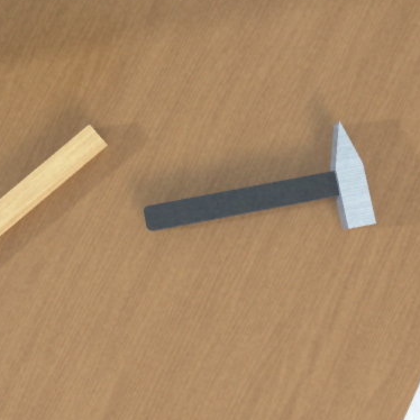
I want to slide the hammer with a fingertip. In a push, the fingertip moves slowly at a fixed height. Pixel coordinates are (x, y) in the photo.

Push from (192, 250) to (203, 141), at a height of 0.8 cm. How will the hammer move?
It slides, and turns clockwise by about 35° (seen from above).
